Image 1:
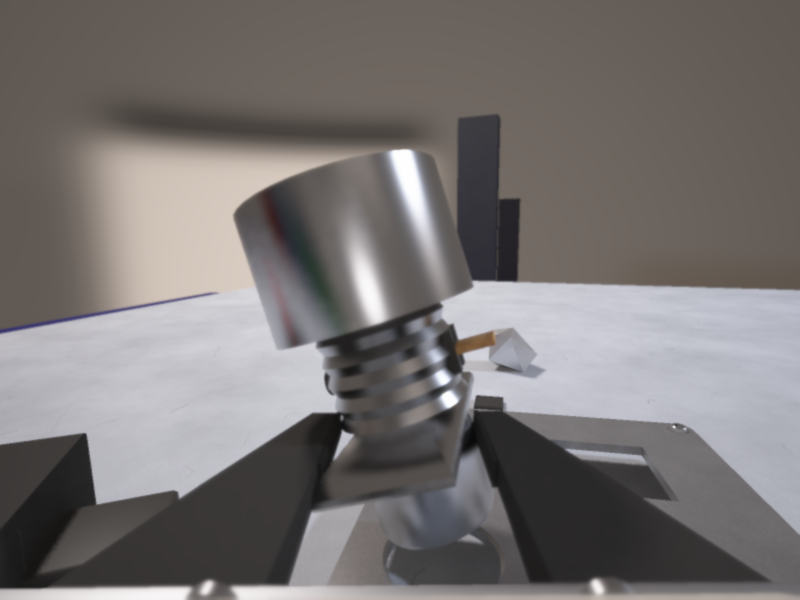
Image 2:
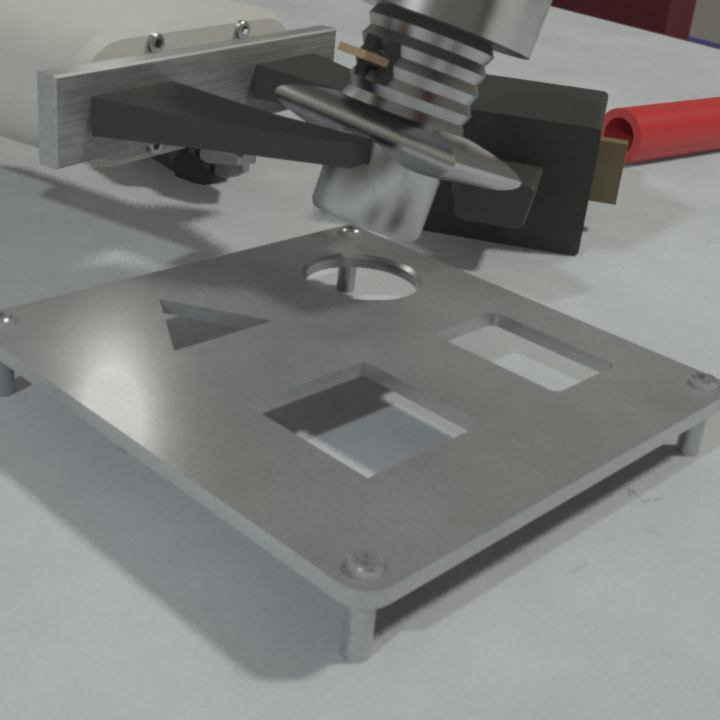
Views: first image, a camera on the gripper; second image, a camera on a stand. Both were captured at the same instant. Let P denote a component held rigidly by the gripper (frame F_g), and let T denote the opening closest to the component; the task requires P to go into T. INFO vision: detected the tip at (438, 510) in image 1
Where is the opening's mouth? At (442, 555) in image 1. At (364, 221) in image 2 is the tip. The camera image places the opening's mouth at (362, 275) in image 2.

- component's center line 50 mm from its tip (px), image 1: (374, 307)
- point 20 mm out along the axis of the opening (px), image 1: (443, 479)
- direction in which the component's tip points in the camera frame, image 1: [0.30, 0.95, 0.04]
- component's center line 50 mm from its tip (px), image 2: (438, 16)
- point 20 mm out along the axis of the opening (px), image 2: (370, 197)
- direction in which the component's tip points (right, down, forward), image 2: [-0.34, 0.91, 0.24]
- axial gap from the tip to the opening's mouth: 13.3 mm
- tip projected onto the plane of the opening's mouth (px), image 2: (358, 272)
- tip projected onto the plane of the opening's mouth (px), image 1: (438, 560)
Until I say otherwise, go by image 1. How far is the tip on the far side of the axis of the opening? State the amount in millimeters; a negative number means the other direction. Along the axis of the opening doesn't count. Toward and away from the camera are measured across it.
-1.8
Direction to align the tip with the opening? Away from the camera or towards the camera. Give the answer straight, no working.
away
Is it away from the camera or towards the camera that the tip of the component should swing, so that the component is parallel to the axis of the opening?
away
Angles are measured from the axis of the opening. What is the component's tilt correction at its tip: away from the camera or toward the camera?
The tip needs 5° away from the camera.
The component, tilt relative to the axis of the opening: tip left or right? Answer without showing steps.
right
